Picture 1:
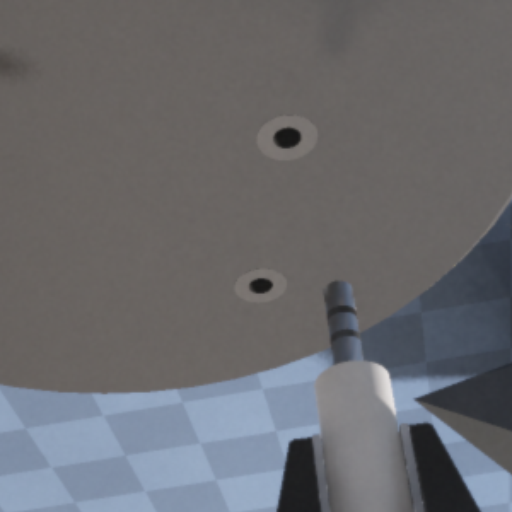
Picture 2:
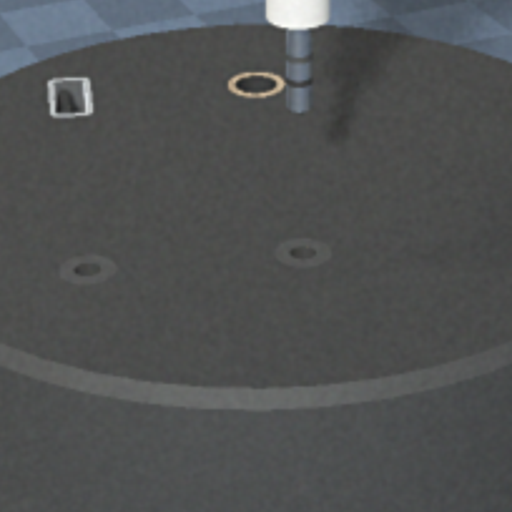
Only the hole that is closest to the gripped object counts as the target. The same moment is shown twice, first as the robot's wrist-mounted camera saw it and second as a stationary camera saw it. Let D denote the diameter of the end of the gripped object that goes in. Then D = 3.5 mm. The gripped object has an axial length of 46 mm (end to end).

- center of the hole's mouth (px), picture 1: (287, 137)
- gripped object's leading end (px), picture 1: (337, 287)
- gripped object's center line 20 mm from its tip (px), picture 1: (358, 427)
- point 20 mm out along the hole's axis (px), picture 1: (302, 252)
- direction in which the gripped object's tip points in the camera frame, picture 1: [-0.08, -0.81, 0.58]
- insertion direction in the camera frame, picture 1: [-0.08, -0.81, 0.58]
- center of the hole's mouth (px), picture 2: (303, 252)
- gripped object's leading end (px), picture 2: (299, 110)
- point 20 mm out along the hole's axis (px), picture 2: (302, 127)
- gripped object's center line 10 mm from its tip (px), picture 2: (298, 43)
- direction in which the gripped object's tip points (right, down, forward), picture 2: [0.00, 0.89, 0.45]
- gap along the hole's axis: 24.7 mm
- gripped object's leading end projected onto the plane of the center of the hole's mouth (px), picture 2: (301, 267)
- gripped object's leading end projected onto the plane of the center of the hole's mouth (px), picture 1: (315, 143)

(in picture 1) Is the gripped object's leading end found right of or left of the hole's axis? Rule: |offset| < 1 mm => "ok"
right

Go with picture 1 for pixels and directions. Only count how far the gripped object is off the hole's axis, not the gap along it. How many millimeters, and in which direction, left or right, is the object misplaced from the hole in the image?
3.6 mm, right

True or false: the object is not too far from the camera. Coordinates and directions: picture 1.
False

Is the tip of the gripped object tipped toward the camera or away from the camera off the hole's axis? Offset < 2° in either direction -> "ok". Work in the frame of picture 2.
ok
